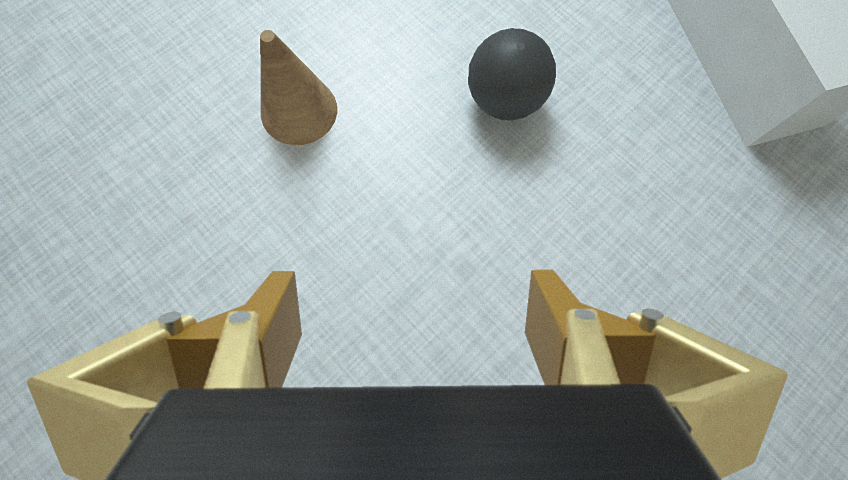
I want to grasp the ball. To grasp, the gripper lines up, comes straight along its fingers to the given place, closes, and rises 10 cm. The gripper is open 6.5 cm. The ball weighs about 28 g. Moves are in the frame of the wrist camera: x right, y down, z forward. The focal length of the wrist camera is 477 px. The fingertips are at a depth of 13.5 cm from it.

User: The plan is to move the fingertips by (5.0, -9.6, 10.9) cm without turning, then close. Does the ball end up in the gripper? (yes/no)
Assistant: yes

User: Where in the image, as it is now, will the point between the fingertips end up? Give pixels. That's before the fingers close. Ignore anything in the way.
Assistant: (515, 88)

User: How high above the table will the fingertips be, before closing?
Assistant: 2.3 cm
